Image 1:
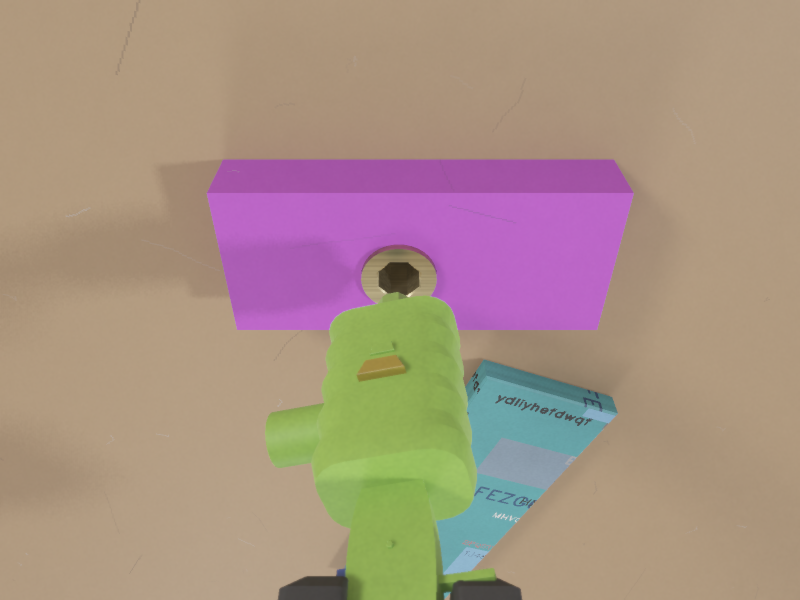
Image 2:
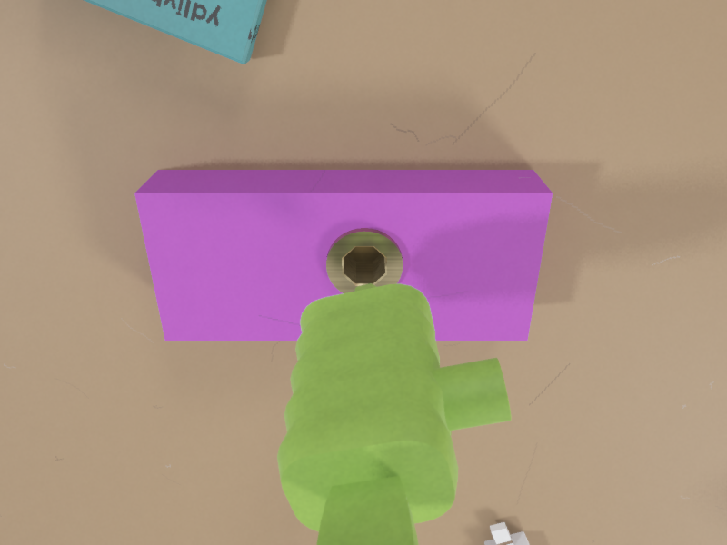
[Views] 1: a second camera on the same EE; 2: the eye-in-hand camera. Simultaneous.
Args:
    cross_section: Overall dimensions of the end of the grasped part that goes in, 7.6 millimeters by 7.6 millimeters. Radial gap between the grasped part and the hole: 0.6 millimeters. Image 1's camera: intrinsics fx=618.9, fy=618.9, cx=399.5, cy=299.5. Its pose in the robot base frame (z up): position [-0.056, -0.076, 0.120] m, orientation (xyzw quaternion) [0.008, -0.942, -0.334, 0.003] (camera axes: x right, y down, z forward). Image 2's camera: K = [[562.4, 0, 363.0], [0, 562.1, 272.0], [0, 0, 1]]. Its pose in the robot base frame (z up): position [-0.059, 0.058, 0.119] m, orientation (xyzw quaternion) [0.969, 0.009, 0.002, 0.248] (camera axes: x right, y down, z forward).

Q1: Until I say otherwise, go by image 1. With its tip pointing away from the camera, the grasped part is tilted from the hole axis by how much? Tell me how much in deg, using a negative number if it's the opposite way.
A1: +3

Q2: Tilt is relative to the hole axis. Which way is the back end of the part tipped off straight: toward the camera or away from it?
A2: The back end is tipped toward the camera.

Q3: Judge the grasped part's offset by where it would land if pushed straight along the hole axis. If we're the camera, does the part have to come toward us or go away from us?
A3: away from us

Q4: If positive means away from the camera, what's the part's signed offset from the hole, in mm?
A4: -1.5 mm
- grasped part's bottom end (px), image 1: (395, 305)
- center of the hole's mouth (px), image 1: (398, 280)
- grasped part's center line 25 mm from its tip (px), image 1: (395, 396)
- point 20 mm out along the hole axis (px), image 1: (398, 345)
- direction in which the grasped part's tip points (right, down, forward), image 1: [-0.01, -0.59, 0.81]
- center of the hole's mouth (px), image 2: (364, 266)
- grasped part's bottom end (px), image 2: (368, 297)
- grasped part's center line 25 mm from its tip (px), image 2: (368, 387)
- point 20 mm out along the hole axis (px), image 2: (364, 319)
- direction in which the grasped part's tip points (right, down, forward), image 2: [0.01, -0.52, 0.85]
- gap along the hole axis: 0.0100 m
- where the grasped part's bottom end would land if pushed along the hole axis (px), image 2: (367, 272)
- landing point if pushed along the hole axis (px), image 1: (395, 274)
